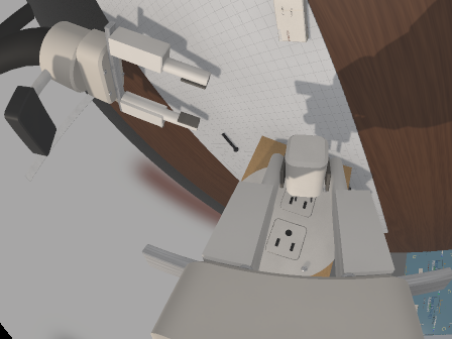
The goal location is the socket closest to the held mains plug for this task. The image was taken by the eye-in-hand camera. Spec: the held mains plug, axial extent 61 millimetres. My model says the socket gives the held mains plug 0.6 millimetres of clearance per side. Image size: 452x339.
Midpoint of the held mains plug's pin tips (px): (303, 193)
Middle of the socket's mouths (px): (299, 197)
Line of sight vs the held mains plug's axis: 29 degrees
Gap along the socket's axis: 0.0120 m
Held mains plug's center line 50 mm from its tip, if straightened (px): (321, 169)
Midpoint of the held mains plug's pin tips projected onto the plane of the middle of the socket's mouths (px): (300, 198)

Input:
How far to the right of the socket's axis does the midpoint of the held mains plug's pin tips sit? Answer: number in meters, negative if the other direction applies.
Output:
0.0010

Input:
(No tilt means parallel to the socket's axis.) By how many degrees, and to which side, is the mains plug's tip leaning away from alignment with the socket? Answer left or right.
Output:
11 degrees, right

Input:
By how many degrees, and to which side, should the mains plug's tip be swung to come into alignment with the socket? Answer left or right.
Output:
11 degrees, left

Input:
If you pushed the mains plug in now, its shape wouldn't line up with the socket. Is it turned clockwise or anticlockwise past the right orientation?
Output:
It's turned anticlockwise past it.

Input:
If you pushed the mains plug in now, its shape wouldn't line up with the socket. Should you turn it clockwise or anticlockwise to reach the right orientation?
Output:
Turn it clockwise.

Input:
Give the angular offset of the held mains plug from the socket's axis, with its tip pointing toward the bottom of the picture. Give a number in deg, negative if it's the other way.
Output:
10

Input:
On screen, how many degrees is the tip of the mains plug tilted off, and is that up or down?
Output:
10°, down
